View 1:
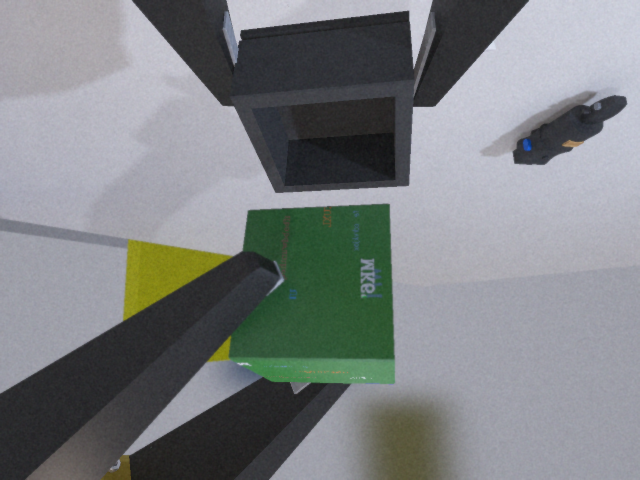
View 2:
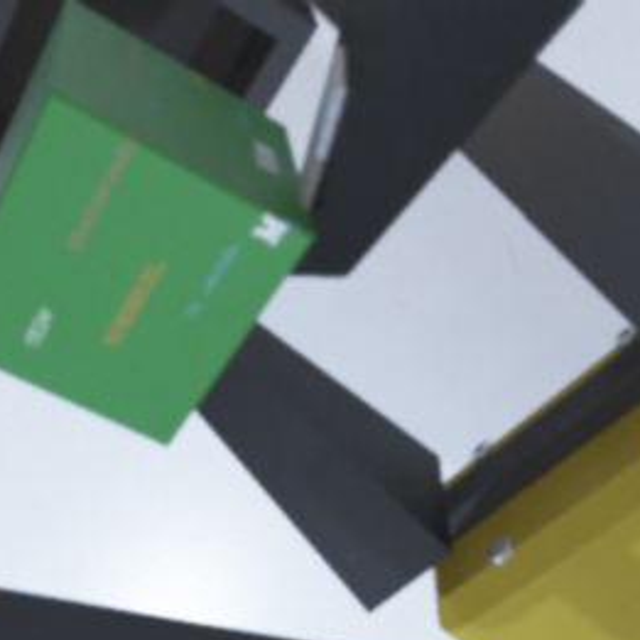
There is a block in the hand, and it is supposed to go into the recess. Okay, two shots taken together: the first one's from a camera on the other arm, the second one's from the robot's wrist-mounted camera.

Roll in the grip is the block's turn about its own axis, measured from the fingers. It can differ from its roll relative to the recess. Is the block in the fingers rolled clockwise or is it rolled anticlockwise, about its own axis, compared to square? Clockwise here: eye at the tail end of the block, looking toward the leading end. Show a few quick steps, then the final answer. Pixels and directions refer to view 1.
Across its leading end, its midline runs from (266, 239) to (390, 235)
Square in the fingers, that would run from (279, 250) to (383, 222)
So it's rolled about 26° clockwise
Answer: Clockwise

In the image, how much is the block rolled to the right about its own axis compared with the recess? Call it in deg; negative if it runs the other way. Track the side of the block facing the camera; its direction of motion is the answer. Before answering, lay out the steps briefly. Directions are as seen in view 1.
Across its leading end, its midline runs from (266, 239) to (390, 235)
Matched to the recess, that would run from (266, 239) to (390, 235)
So it's rolled about 0°
Answer: 0

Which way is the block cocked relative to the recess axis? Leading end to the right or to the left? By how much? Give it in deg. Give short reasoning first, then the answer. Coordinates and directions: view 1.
Leading end at (327, 237)
30 mm back along its center line: (322, 367)
If it were straight, that would be at (322, 367)
The difference has a component of 0.4 px to the left
At about 4.82 px/mm, that's 0.4 / 4.82 = 0.1 mm
Its tail end leans asin(0.1 / 30) = 0° that way
Answer: 0°

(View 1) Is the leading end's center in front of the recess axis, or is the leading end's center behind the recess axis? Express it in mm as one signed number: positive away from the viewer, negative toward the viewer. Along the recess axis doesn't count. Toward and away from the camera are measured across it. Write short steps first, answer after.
View 1: leading end at (327, 237), recess at (331, 148)
View 2: leading end at (121, 173), recess at (114, 91)
Let g be the gap along the axis, d the offset away from view 1's camera, and s the offset to the right in view 1
s ≈ -0.2 mm
In view 1 it looks 20.7 mm out along the axis: 0.79 g + 0.61 d = 20.7
In view 2 it looks 1.6 mm across the axis (right is positive): -0.84 d - 0.54 s = 1.6
Solving: g = 27.6 mm, d = -1.8 mm
Answer: -1.8
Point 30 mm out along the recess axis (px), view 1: (327, 249)
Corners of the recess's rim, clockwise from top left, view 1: (251, 108), (395, 96), (395, 180), (284, 186)
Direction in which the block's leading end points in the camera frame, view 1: [0.04, -0.90, 0.43]
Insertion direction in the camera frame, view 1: [0.04, -0.90, 0.43]
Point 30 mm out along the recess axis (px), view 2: (108, 174)
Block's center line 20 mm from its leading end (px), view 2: (118, 244)
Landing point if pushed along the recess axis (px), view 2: (125, 98)
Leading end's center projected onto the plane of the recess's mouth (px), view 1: (330, 144)

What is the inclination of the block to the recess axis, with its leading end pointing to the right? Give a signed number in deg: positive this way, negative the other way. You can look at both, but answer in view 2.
0

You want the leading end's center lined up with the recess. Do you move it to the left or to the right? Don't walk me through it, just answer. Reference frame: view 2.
Left

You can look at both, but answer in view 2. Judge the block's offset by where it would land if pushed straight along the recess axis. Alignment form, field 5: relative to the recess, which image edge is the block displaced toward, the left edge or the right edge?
Right edge
